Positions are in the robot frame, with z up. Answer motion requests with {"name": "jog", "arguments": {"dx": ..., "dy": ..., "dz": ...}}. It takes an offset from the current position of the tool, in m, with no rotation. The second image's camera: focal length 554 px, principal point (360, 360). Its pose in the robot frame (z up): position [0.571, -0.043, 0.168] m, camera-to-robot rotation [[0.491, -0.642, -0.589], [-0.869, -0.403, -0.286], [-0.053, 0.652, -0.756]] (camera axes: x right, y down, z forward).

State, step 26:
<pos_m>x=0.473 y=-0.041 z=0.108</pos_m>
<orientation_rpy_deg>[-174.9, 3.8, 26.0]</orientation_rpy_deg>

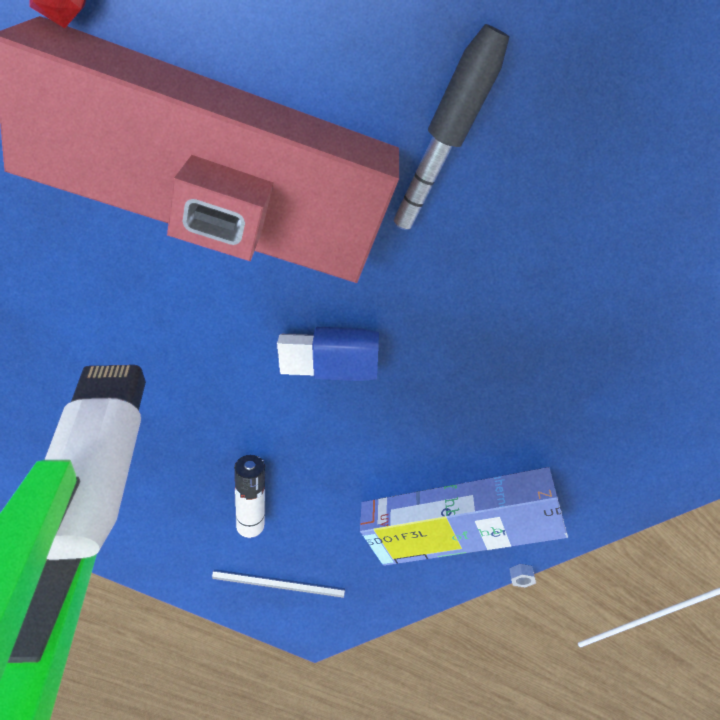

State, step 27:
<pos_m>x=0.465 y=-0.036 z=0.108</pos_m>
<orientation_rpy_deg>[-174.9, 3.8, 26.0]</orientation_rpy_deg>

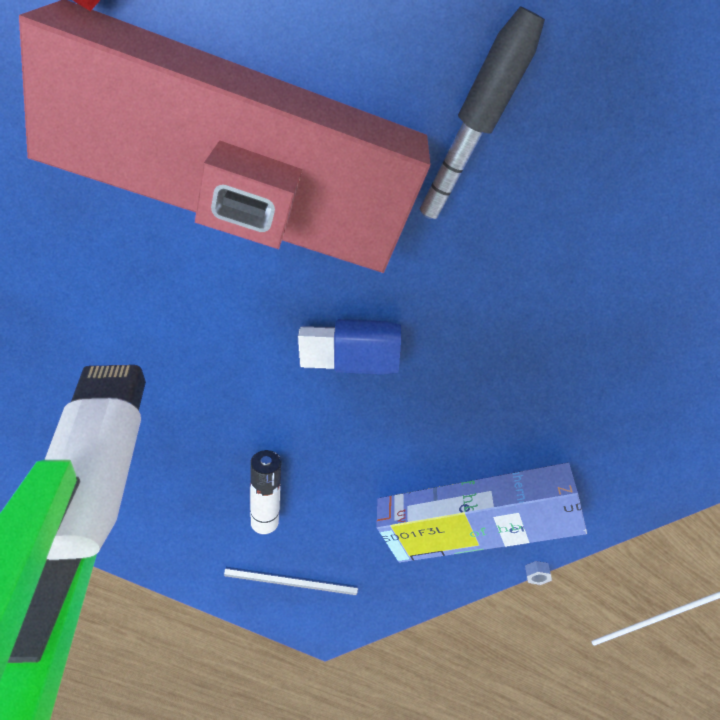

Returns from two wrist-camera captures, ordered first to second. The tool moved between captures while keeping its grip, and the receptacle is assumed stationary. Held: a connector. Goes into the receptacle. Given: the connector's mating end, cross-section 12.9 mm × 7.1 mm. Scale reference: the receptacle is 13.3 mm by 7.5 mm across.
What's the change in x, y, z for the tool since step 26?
x=-0.008 y=0.005 z=0.000
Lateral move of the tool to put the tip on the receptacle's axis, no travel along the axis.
{"name": "jog", "arguments": {"dx": 0.034, "dy": -0.010, "dz": 0.000}}
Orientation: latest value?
[-174.9, 3.8, 26.0]
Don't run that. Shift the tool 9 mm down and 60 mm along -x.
{"name": "jog", "arguments": {"dx": -0.060, "dy": 0.000, "dz": -0.009}}
